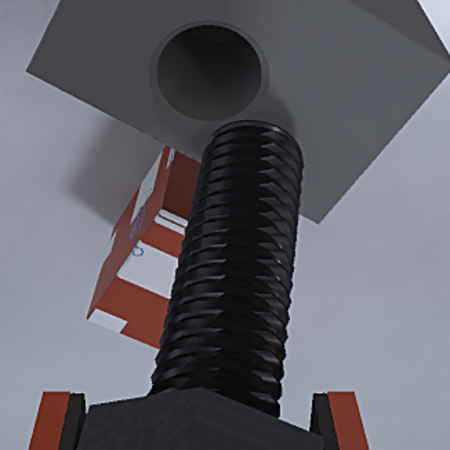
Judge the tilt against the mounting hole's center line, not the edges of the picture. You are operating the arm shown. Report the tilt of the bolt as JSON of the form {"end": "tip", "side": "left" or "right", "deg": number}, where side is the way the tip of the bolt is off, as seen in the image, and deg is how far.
{"end": "tip", "side": "right", "deg": 6.5}

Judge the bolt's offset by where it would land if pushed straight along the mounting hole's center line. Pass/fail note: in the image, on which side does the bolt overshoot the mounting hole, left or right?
Right

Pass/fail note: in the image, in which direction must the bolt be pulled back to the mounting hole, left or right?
Left

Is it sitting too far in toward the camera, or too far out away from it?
Too far out away from it

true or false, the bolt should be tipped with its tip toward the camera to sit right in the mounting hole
false

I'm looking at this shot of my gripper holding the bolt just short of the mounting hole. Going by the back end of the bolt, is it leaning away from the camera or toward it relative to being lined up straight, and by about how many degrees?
Away from the camera, 12.7°

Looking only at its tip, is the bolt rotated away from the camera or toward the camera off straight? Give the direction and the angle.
Toward the camera, 12.7°
